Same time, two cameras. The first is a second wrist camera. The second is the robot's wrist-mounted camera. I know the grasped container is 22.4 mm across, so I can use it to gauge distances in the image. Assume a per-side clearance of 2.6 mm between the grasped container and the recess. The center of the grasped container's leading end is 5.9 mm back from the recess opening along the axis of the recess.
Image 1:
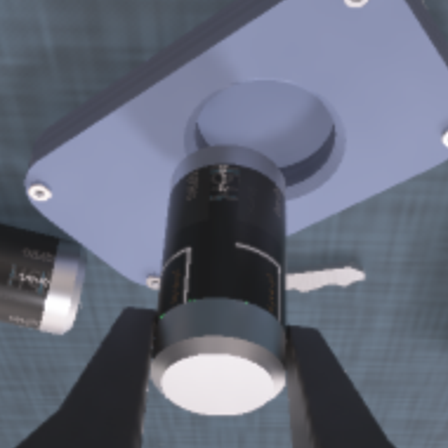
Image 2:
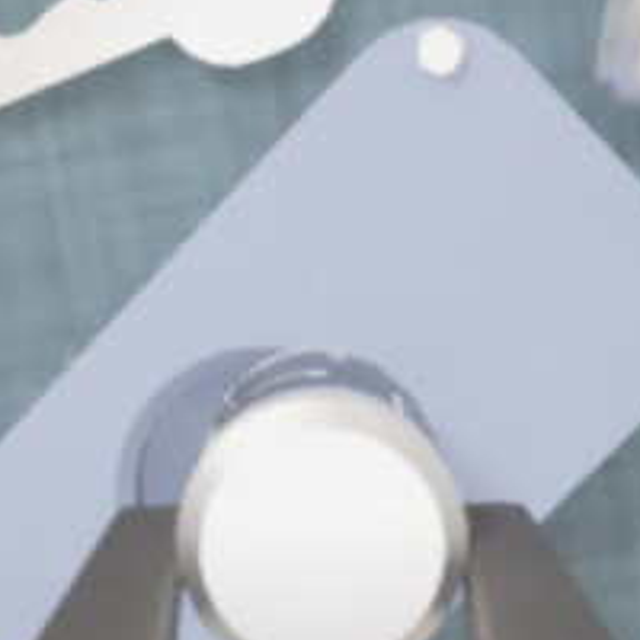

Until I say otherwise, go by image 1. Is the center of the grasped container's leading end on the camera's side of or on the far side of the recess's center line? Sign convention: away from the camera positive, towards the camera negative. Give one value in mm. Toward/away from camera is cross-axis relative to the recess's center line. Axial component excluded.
+4.4
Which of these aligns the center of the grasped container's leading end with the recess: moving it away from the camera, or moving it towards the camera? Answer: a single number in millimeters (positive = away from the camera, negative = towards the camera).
-4.4
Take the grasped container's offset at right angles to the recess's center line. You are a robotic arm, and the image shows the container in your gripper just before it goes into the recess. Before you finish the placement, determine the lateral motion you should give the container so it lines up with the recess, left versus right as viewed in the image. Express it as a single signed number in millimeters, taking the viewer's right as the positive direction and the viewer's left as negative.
+6.7 mm
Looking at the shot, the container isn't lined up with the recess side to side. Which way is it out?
Left
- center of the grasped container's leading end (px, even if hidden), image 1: (228, 182)
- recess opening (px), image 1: (264, 145)
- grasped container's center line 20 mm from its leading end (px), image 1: (224, 259)
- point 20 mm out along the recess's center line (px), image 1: (262, 222)
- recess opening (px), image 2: (263, 496)
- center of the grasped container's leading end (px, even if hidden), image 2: (320, 454)
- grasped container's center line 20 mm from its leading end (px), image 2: (321, 487)
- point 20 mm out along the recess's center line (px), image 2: (257, 528)
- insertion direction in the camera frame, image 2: [-0.02, -0.23, 0.97]
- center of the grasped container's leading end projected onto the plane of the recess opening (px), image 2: (320, 447)
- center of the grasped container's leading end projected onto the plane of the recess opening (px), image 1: (229, 161)
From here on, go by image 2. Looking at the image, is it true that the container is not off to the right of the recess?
No
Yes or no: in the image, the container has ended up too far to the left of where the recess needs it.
No
